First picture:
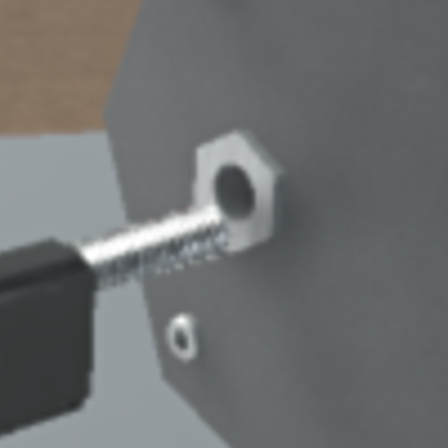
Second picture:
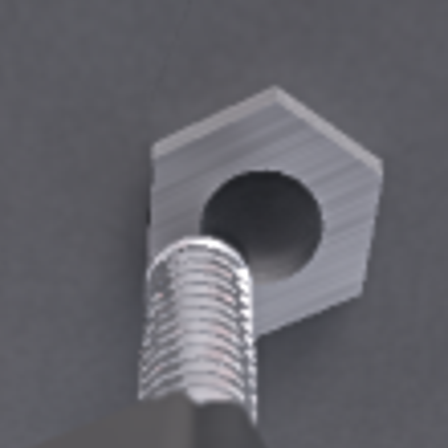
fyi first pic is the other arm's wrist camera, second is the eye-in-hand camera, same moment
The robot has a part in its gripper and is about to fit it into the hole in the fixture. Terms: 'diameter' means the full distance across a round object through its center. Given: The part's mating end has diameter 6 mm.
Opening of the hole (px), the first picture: (233, 192)
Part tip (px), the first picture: (212, 229)
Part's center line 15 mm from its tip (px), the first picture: (113, 258)
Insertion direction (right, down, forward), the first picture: [0.71, -0.11, 0.69]
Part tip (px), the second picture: (198, 283)
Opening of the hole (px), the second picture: (261, 229)
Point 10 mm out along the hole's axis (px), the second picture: (266, 333)
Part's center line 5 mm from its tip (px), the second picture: (197, 336)
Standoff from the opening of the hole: 3.0 mm
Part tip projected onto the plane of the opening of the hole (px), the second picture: (198, 254)
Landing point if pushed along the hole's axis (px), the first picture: (231, 224)

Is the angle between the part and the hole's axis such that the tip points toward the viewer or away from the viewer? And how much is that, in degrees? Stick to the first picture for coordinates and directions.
0 degrees

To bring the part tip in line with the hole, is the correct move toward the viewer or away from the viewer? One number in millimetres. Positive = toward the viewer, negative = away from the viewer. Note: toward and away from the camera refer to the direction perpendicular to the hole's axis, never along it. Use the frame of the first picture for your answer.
1.8

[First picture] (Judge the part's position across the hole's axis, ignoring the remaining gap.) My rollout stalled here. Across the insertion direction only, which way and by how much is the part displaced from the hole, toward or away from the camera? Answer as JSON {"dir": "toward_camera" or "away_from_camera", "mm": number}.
{"dir": "away_from_camera", "mm": 1.8}

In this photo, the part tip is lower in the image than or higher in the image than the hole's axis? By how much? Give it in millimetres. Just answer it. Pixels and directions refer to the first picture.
Lower, 3.4 mm

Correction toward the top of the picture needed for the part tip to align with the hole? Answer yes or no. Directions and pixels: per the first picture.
Yes

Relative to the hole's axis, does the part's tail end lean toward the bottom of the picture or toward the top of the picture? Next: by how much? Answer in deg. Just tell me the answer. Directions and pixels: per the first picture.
0 degrees

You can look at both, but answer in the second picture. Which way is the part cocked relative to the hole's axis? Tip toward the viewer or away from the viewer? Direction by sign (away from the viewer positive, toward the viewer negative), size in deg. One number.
0

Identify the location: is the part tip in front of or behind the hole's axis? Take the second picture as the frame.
Behind

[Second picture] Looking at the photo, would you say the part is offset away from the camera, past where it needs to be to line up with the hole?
Yes
